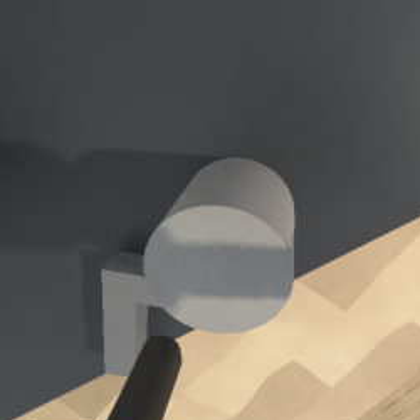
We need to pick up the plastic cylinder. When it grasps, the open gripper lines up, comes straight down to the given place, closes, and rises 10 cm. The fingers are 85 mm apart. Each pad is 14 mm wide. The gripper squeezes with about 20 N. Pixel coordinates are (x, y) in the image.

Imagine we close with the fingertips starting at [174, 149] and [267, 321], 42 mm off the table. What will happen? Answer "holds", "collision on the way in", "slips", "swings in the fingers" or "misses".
holds
